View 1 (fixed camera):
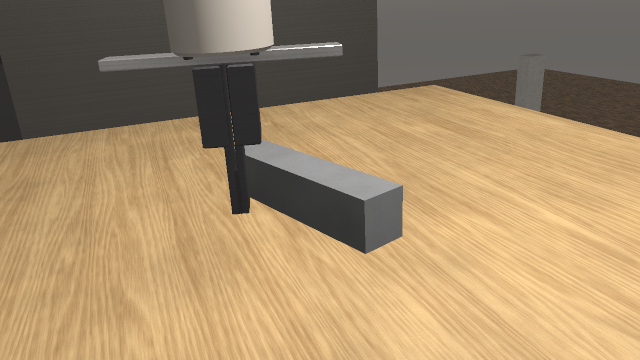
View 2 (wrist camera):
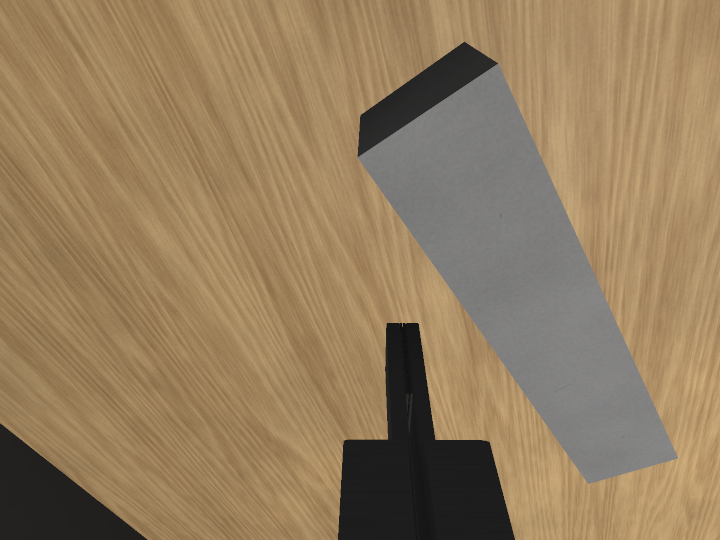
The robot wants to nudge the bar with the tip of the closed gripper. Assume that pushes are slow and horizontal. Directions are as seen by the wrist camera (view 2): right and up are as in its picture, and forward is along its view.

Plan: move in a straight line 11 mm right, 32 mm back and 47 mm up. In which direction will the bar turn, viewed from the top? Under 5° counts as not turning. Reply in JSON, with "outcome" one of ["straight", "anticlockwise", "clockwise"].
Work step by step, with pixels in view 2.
The push goes from [401, 347] to [457, 184].
In view 2, it goes mostly up.
The center of mass is at [538, 307]. Projected to the push's height, it's at [536, 302].
The push's line passes left of the center of mass.
Pushing up, left of the center of mass, turns it clockwise.
Answer: {"outcome": "clockwise"}
